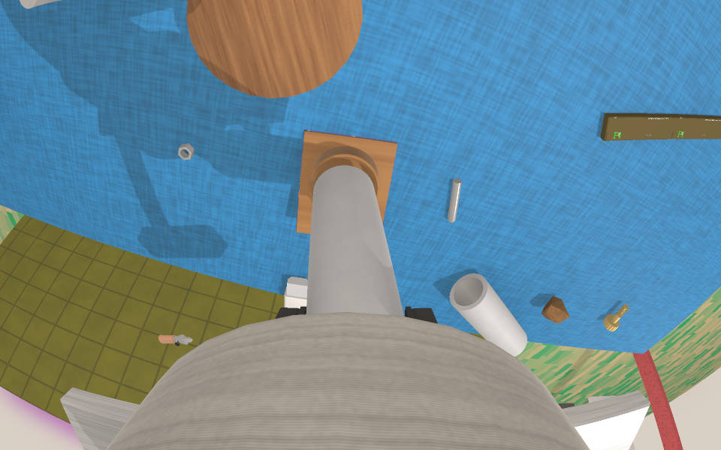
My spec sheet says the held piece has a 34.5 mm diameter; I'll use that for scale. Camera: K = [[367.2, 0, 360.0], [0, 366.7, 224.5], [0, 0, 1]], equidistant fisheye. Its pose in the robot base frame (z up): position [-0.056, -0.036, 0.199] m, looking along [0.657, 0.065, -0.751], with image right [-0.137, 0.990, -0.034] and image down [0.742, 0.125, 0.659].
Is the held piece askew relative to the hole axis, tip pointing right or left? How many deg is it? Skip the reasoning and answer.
left, 5 deg
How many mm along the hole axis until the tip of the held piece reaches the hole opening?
7.0 mm
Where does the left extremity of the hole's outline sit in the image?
(314, 185)
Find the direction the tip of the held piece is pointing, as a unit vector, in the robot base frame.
[0.16, -0.09, -0.98]
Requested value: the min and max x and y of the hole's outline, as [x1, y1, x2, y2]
[314, 160, 374, 215]
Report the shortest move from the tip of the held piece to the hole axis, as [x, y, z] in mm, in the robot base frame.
[0.1, -0.2, 0.0]
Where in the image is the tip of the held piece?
(343, 193)
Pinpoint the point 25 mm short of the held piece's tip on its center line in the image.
(345, 216)
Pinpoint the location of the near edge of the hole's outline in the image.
(347, 160)
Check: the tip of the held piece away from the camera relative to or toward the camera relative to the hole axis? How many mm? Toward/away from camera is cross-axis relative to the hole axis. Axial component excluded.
toward, 0.1 mm
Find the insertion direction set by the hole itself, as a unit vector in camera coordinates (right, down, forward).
[0.00, -0.46, 0.89]
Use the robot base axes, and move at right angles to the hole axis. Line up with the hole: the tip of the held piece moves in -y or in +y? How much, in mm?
-y, 0.2 mm
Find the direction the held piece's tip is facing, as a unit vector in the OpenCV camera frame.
[-0.08, -0.54, 0.84]
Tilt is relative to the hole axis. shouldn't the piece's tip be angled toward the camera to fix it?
no
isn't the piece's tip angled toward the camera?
yes
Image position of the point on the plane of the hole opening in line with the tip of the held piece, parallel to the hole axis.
(344, 188)
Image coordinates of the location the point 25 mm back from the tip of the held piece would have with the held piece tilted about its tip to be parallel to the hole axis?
(341, 212)
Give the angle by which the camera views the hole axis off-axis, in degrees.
22 deg
